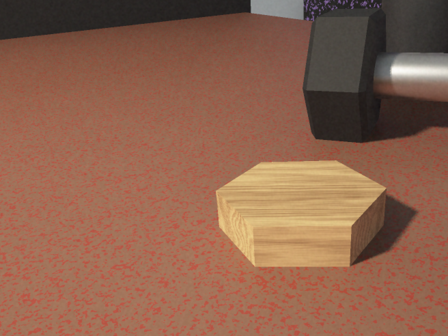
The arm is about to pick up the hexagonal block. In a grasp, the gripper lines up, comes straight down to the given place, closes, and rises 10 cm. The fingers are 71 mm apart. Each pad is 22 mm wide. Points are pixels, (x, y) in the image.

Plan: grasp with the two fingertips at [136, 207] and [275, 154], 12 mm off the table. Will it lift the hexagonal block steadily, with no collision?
No.
